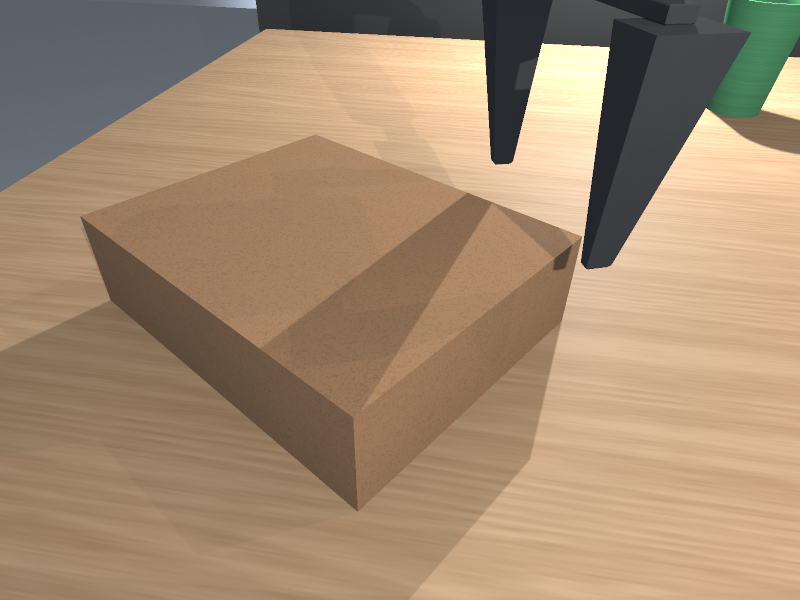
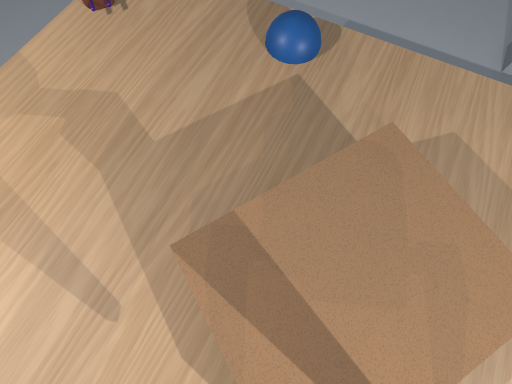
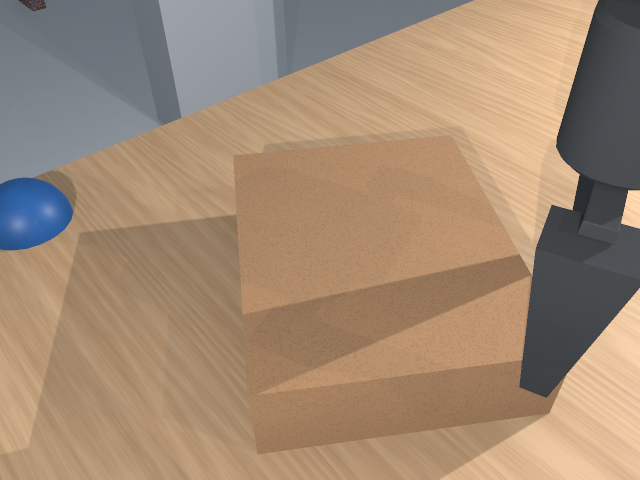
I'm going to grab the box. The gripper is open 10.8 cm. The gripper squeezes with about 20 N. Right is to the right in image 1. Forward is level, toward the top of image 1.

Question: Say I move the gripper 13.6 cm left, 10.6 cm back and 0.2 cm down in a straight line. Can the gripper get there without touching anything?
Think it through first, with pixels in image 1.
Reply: Path of the gripper's tip: [541, 206] to [222, 342]
Height above the table: 6.1 cm to 5.9 cm
Nothing is in the way.
Answer: Yes.
